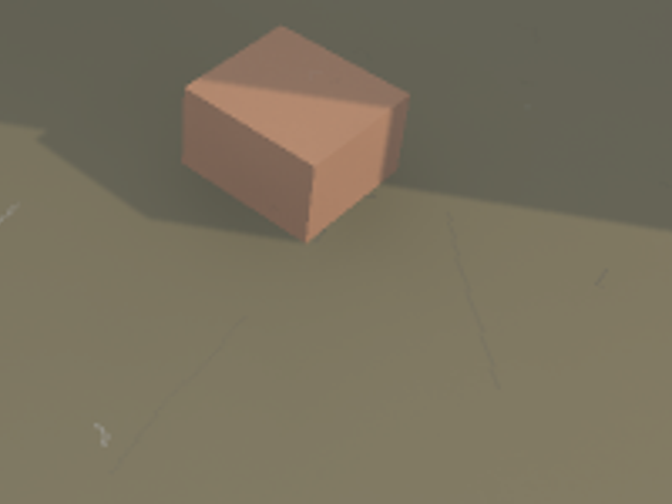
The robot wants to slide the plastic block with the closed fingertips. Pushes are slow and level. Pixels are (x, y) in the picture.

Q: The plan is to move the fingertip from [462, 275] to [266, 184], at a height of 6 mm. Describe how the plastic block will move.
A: It slides, and turns clockwise by about 40° (seen from above).
